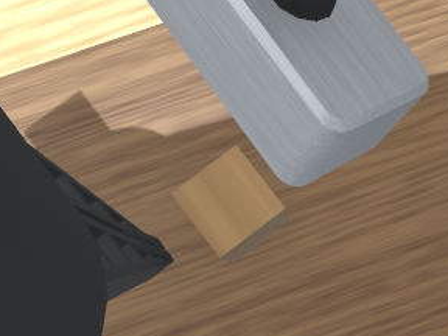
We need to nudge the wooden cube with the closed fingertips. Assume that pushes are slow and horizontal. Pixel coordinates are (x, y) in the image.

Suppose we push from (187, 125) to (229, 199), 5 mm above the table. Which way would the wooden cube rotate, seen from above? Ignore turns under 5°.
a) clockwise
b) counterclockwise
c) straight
c
